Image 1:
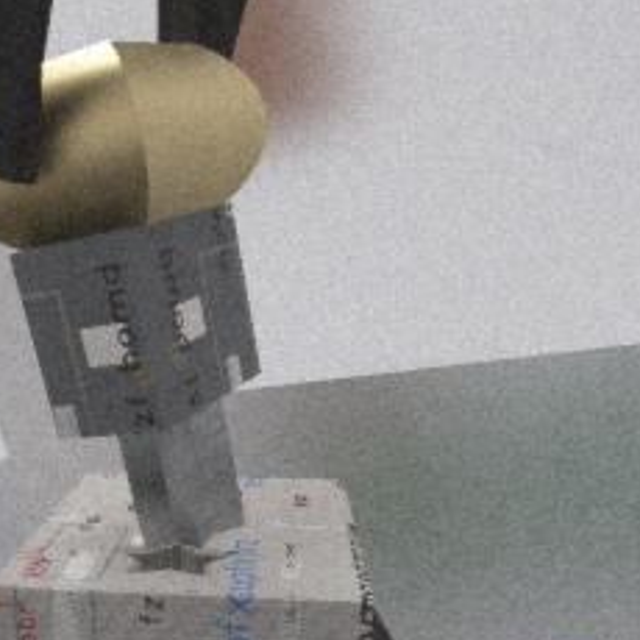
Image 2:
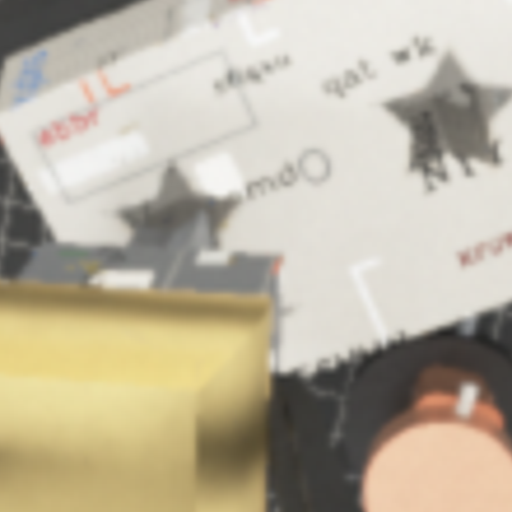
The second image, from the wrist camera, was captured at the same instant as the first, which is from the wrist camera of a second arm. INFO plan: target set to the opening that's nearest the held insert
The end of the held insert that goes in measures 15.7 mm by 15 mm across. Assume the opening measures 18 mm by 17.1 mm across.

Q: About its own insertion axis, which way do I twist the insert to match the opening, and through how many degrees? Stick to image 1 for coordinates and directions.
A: Counterclockwise, through 24 degrees.

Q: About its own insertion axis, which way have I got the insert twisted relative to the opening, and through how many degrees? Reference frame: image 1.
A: Clockwise, through 24 degrees.

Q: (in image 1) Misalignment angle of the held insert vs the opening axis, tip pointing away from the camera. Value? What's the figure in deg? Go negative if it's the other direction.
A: 3

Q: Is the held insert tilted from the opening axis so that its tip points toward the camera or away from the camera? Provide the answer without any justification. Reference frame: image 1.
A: Away

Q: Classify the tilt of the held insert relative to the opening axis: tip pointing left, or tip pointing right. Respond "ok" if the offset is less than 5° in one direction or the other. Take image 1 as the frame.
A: Right

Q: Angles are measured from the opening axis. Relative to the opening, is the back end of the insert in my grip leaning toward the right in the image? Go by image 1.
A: No
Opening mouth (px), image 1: (174, 556)
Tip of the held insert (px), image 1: (193, 532)
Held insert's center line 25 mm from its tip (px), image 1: (158, 370)
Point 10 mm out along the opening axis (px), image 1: (174, 494)
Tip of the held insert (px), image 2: (186, 260)
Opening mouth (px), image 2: (178, 227)
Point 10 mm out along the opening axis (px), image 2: (178, 262)
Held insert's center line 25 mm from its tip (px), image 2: (155, 328)
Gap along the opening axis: 0.41 cm
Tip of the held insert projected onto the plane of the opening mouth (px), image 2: (186, 246)
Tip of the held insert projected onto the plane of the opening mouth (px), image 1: (193, 558)
